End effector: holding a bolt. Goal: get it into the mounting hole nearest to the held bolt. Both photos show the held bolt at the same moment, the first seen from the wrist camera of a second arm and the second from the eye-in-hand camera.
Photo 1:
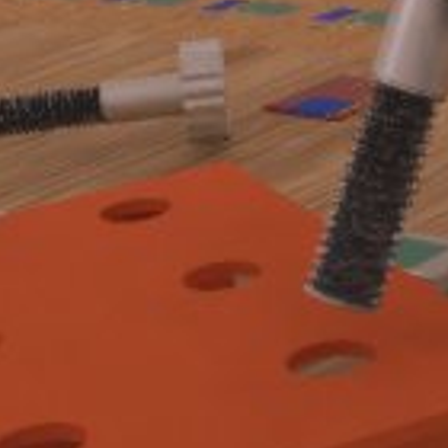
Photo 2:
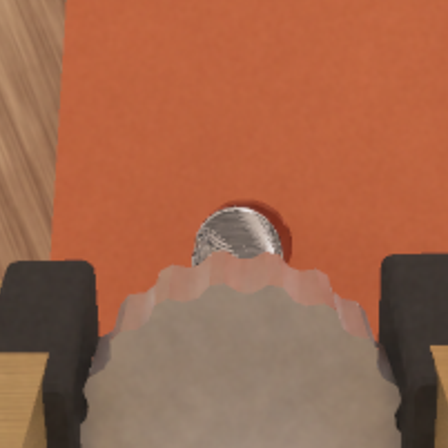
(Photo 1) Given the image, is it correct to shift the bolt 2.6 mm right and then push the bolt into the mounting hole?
Not yet. That move goes the wrong way. Tilt the bolt's back end 24° left and 11° toward the camera, pivoting on its tip. Move the bolt 2.6 mm left. Then push it straight in.
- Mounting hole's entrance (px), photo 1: (330, 358)
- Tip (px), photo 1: (341, 301)
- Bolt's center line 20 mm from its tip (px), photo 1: (382, 170)
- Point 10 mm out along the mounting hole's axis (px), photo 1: (322, 294)
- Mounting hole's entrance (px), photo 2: (245, 244)
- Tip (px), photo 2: (237, 248)
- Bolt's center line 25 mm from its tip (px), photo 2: (238, 302)
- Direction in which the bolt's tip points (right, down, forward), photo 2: [-0.01, -0.24, 0.97]
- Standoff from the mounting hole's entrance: 8.5 mm
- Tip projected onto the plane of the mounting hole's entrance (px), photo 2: (237, 260)
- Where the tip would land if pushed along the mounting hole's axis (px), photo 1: (348, 356)
